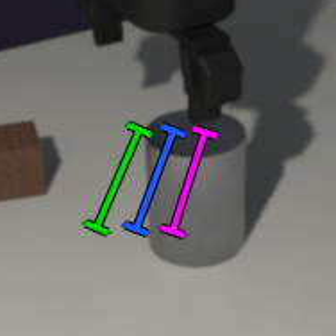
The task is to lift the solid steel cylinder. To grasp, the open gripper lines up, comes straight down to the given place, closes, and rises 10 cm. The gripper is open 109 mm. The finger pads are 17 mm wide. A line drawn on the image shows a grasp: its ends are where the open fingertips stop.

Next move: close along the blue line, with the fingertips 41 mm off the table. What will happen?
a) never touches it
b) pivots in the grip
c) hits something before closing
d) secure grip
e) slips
e
